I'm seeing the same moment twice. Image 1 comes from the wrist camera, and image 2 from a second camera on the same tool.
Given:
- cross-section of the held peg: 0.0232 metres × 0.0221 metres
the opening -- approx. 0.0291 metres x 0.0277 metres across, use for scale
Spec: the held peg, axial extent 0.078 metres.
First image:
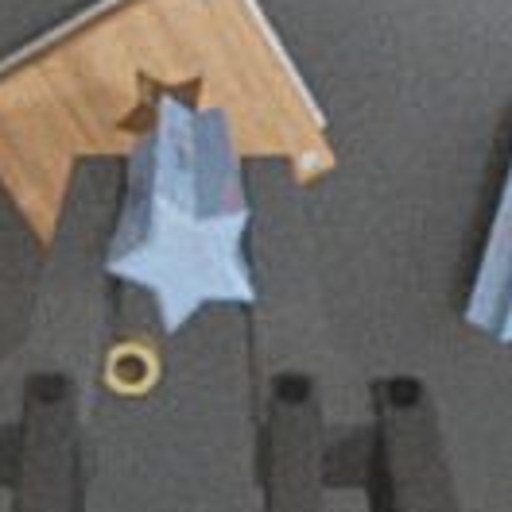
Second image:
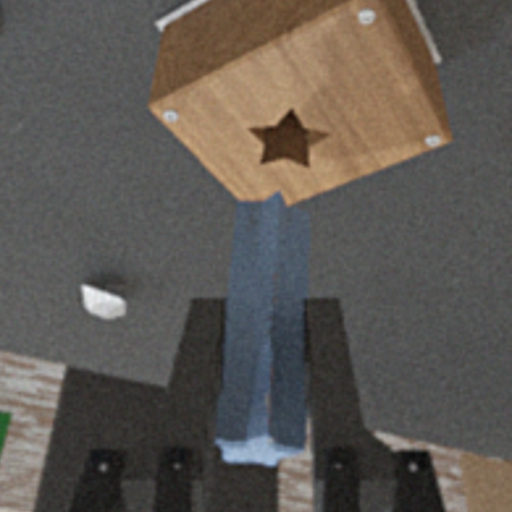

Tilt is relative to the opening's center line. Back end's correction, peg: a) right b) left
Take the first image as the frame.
b

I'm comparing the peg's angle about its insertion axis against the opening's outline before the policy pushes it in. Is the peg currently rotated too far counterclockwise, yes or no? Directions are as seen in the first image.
No.

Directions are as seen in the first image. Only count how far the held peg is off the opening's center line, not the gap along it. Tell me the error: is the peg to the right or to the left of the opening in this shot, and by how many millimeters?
To the right, 5.3 millimeters

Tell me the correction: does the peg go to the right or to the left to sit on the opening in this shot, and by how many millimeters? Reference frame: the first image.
To the left, 5.3 millimeters

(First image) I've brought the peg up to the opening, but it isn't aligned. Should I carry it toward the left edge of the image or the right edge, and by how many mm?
The left edge, 5.3 mm

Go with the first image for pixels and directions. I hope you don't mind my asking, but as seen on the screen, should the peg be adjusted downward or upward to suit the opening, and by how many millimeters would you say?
Downward, 2.3 mm

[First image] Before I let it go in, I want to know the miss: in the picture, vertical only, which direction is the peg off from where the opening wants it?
Up

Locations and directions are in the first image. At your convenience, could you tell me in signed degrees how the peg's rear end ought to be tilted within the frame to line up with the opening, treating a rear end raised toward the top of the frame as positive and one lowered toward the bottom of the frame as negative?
-1.9°

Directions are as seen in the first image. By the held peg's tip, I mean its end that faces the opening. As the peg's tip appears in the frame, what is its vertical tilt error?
Tip tilted down
